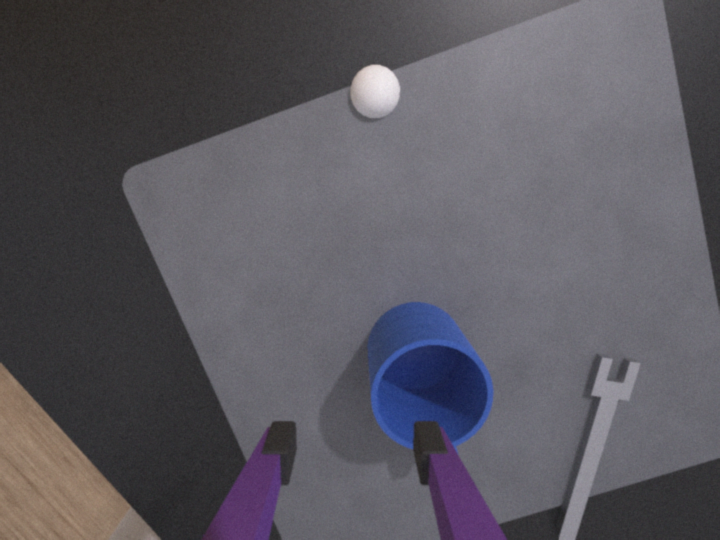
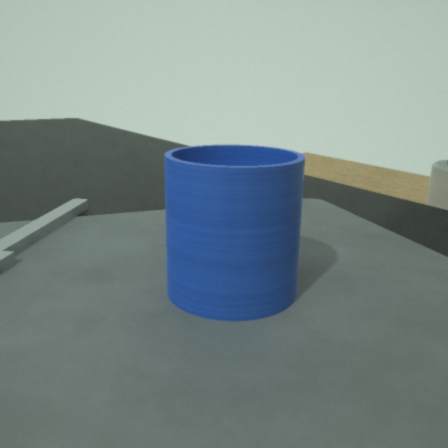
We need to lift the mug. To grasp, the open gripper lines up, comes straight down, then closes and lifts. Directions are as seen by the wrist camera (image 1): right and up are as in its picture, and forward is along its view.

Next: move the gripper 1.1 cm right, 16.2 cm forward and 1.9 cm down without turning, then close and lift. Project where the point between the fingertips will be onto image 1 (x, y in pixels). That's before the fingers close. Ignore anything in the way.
(373, 370)

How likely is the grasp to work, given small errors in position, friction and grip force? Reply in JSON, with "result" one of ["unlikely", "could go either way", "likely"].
{"result": "likely"}

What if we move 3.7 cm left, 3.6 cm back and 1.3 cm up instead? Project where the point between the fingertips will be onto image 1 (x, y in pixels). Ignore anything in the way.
(181, 438)

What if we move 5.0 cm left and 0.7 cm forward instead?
(196, 427)
